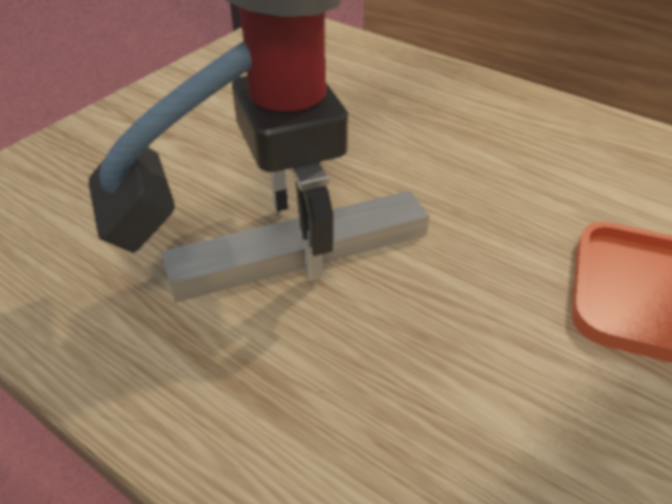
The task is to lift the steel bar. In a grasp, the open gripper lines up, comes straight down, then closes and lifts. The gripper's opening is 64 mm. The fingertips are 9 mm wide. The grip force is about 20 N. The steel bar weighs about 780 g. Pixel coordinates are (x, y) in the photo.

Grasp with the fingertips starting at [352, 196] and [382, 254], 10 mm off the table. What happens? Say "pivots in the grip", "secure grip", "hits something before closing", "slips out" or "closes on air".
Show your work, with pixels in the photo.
Way in: clear.
The fingers overlap it by 8 mm from their tips.
Width at the pads: 31 mm
Once gripped, the pads press on it head-on.
Weight: about 780 g
Center of mass: [300, 242], 50 mm horizontally from the middle of where it's gripped
That's more twist than the pads can resist.
Answer: pivots in the grip
